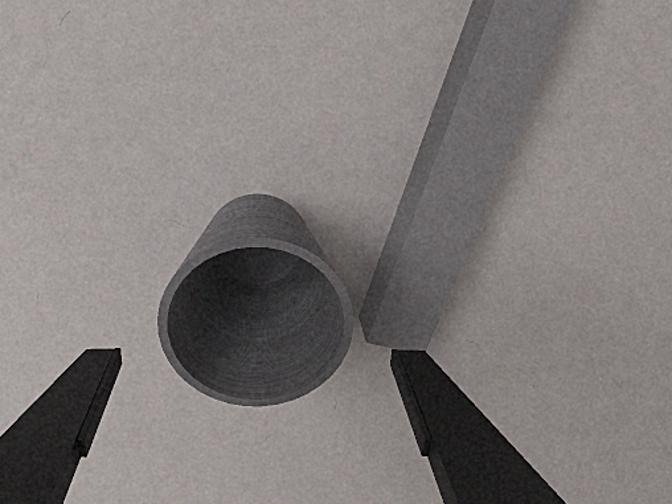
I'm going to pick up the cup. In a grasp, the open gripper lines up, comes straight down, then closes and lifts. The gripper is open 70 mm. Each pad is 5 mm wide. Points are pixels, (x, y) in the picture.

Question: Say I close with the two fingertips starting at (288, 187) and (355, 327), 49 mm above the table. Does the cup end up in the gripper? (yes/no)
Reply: no
